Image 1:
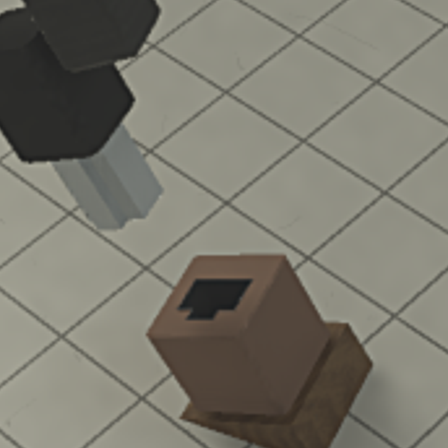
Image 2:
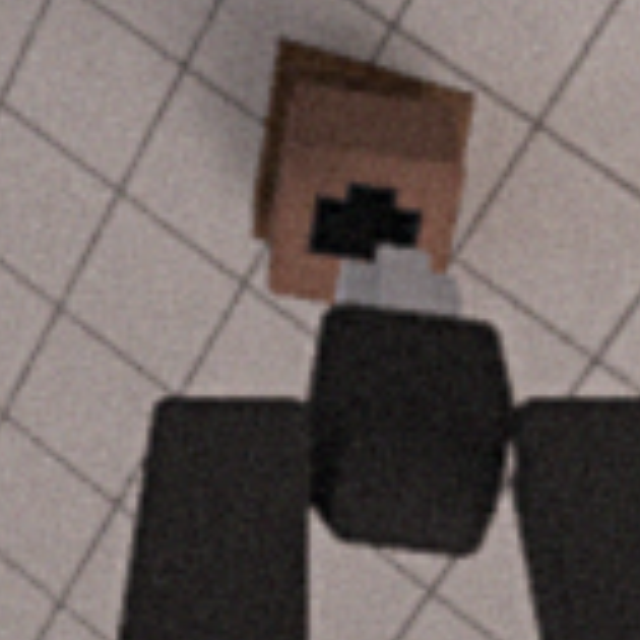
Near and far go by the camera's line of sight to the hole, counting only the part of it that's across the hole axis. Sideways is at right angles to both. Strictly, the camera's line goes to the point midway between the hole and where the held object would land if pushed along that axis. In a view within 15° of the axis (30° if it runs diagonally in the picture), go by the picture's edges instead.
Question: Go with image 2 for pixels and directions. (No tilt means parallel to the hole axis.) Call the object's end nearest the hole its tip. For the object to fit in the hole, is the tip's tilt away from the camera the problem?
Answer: No
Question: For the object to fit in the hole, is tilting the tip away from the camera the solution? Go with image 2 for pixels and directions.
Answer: Yes
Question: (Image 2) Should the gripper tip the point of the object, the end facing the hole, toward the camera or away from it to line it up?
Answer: Away from it
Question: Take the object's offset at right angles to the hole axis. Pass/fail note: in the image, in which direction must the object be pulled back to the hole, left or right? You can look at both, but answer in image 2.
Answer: Left
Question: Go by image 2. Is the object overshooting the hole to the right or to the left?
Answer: right
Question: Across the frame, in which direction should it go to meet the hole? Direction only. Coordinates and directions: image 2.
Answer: left
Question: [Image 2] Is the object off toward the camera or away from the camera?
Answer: toward the camera
